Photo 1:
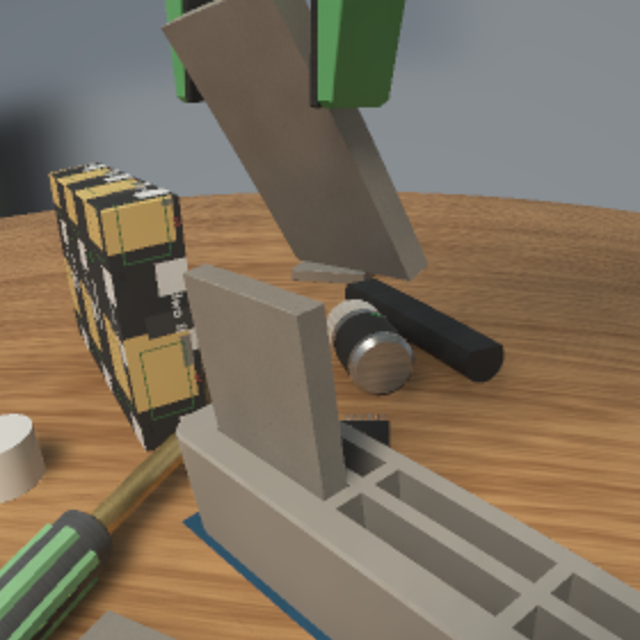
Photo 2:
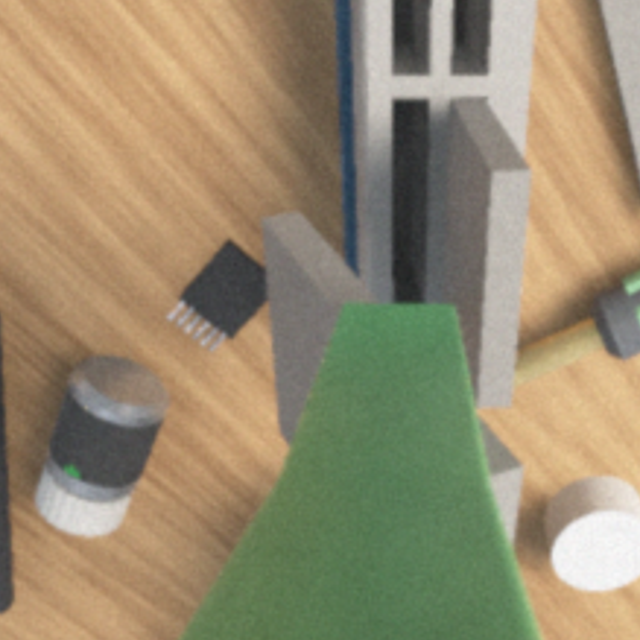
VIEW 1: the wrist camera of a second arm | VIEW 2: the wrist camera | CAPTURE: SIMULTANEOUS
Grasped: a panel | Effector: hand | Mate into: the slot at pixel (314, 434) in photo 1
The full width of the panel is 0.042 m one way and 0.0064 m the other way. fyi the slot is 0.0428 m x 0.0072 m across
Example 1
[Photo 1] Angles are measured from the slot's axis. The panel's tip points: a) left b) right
b

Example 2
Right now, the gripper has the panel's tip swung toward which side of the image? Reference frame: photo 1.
Right

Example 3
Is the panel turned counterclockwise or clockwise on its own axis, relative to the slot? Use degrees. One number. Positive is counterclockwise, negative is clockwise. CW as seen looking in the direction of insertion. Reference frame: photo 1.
0

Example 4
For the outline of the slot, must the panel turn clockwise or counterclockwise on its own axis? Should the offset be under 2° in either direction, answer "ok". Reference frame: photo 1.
ok

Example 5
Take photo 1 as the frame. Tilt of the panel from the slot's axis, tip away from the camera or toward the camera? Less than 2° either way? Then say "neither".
away

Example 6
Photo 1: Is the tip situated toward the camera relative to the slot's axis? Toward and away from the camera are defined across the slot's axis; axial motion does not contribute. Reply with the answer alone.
no

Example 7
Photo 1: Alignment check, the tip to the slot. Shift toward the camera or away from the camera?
toward

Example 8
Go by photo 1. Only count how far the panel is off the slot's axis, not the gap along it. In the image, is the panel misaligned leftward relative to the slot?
No

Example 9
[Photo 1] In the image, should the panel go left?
Yes
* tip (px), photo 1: (357, 261)
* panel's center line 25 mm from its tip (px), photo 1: (313, 175)
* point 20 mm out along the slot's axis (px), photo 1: (302, 360)
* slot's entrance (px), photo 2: (409, 212)
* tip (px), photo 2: (287, 329)
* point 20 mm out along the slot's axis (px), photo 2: (421, 250)
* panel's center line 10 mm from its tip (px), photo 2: (308, 358)
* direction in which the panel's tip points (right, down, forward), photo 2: [-0.45, -0.63, 0.64]
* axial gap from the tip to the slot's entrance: 34 mm
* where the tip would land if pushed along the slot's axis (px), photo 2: (286, 253)
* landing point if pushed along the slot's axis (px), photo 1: (369, 383)
